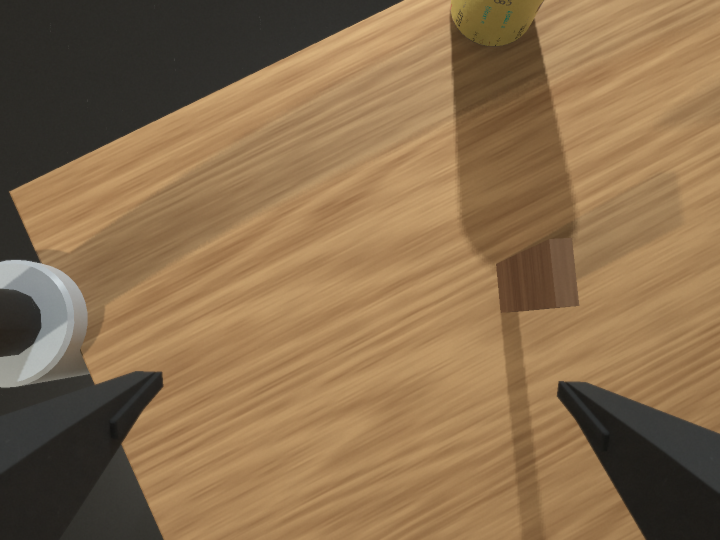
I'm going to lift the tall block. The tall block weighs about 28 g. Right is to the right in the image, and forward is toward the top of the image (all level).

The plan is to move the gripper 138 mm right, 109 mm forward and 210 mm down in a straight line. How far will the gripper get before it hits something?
About 262 mm
